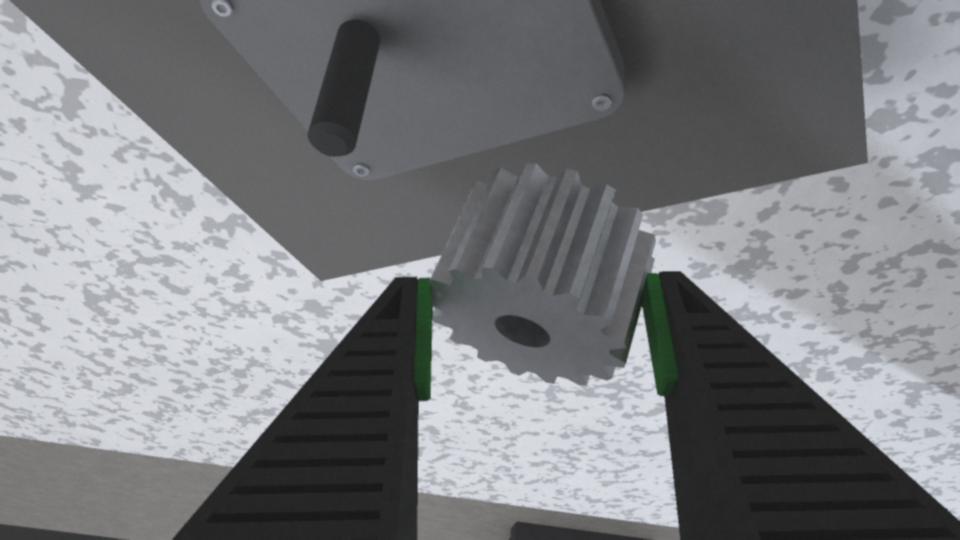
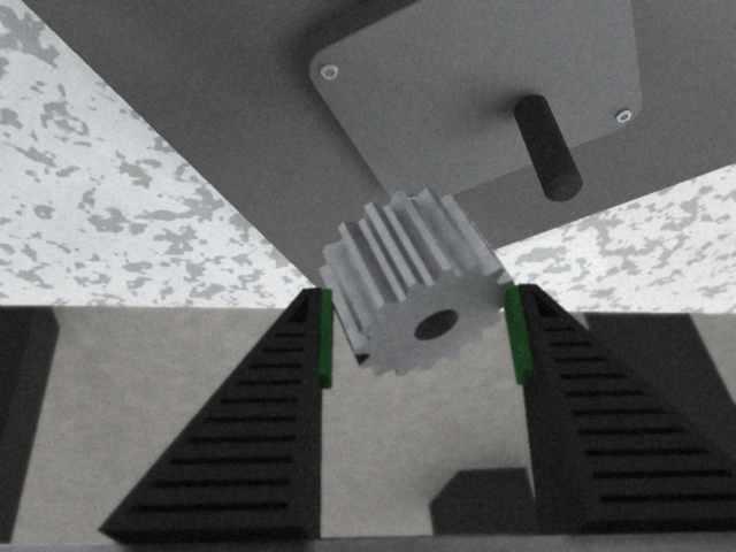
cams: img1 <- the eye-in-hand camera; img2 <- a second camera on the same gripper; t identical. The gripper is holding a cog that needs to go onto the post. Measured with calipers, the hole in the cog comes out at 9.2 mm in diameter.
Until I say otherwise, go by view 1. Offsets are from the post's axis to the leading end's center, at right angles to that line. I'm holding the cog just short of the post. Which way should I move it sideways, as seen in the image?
Left.

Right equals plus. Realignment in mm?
-42.1 mm

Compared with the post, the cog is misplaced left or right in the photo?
Right

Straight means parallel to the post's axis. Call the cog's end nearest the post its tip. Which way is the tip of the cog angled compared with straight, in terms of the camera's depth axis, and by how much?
Toward the camera, 4°

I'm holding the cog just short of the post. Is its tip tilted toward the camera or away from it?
Toward the camera.

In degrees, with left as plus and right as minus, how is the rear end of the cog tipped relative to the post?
+15°

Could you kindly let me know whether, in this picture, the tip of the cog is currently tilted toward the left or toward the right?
The tip is tilted toward the right.

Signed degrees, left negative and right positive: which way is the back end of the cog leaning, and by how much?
-15°
